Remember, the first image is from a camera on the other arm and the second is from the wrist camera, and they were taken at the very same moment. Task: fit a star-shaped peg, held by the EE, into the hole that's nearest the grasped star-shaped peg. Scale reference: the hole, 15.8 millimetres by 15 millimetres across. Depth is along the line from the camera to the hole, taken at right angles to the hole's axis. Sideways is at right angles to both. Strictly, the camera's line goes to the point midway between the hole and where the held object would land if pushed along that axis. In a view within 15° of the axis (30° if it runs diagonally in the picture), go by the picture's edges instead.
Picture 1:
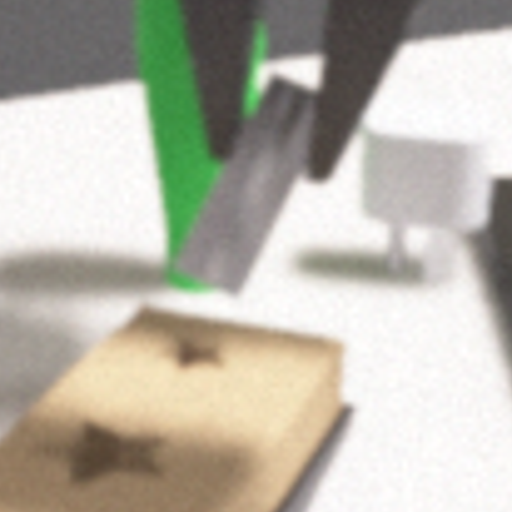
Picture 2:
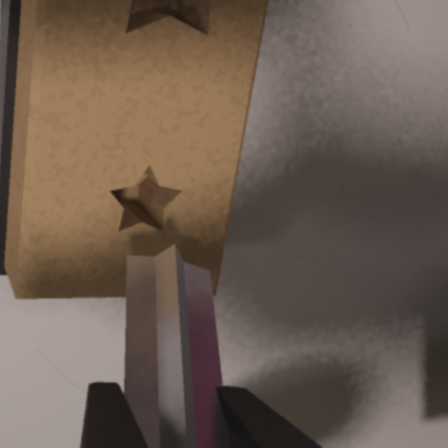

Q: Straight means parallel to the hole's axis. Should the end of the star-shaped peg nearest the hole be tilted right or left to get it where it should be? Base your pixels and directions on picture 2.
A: left
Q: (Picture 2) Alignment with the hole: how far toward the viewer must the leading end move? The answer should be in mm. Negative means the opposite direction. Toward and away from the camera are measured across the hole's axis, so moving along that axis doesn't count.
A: +7
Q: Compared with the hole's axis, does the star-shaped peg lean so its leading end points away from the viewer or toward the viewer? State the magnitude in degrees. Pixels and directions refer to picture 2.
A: 4° toward
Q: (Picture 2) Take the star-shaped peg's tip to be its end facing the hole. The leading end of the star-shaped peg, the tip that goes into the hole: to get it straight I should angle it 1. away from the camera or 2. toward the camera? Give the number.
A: 1
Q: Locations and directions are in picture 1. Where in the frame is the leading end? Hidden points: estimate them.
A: [207, 285]
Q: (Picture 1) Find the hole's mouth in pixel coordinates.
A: [192, 356]
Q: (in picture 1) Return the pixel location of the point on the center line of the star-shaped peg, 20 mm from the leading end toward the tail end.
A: [252, 196]
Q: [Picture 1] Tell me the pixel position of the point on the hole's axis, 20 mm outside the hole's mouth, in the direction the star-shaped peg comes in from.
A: [196, 260]
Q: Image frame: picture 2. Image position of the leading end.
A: [165, 271]
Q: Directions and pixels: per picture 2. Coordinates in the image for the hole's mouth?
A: [144, 202]
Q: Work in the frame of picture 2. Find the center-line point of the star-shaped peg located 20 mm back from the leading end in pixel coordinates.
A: [168, 363]
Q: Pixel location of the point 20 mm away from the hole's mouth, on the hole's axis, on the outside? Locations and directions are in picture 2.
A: [189, 246]
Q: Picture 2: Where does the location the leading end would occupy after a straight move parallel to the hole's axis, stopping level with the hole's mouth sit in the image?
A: [142, 244]
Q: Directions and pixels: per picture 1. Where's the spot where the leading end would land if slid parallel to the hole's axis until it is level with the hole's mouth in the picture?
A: [205, 338]
